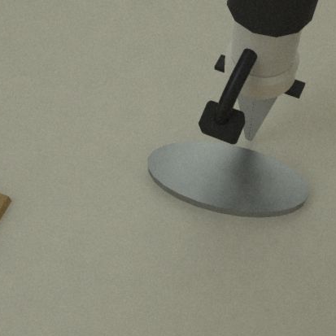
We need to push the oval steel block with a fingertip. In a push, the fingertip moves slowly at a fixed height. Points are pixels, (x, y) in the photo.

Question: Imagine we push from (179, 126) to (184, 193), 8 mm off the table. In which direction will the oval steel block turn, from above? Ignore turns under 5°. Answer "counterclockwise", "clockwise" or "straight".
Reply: counterclockwise
